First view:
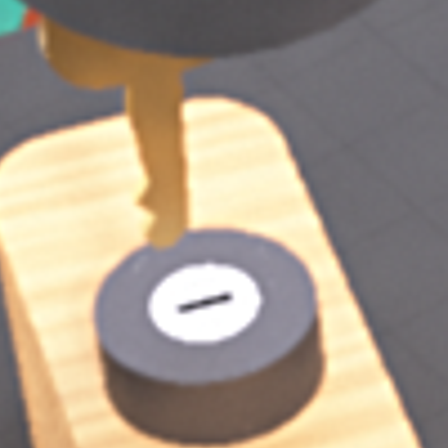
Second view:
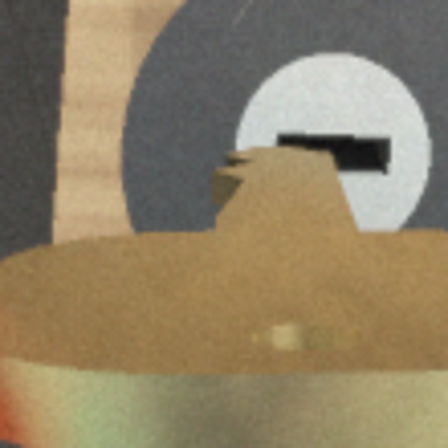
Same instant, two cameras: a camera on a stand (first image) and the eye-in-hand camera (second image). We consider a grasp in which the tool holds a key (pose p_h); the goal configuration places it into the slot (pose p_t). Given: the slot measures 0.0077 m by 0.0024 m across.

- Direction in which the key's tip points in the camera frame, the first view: [-0.06, 0.63, 0.77]
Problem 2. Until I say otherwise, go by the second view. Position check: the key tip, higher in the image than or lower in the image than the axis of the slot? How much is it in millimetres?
0 mm
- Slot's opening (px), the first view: (205, 303)
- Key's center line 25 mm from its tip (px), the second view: (283, 240)
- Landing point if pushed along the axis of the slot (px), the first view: (174, 311)
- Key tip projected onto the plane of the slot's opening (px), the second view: (272, 149)
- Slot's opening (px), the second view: (332, 153)
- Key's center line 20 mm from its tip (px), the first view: (154, 128)
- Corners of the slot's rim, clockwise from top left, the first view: (172, 304), (232, 289), (237, 301), (178, 317)
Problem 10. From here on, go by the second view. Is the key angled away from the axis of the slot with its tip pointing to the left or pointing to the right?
Left
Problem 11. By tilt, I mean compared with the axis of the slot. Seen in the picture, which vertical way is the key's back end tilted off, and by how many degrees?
Down, 4.7°
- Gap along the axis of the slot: 12 mm
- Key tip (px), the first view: (163, 242)
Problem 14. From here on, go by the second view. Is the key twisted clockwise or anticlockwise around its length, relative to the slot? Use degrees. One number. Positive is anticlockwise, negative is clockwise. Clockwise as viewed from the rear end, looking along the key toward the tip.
2.4
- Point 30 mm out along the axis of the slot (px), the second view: (341, 191)
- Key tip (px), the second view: (270, 161)
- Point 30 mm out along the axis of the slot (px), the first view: (177, 125)
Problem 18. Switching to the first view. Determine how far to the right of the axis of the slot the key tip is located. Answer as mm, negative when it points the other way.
-4
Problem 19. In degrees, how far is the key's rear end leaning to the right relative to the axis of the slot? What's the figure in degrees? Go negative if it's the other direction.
3.4
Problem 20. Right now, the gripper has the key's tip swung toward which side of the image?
Left
